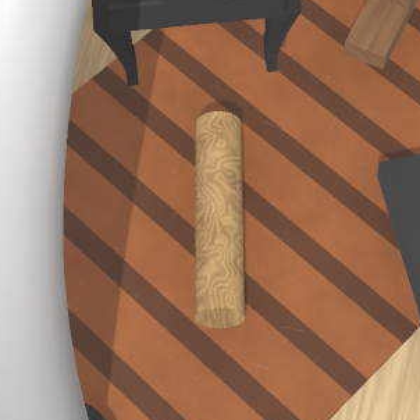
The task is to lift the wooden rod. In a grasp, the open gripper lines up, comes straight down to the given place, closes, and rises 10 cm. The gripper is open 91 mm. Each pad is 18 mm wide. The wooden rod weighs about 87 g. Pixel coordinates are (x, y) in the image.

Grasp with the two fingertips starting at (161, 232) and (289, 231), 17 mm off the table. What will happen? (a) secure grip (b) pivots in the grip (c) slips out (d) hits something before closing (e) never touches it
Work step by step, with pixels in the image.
Way in: clear.
The fingers overlap it by 17 mm from their tips.
Width at the pads: 34 mm
Once gripped, the pads press on it head-on.
Weight: about 87 g
Center of mass: (219, 216), 12 mm horizontally from the middle of where it's gripped
The pads can hold that.
Answer: a
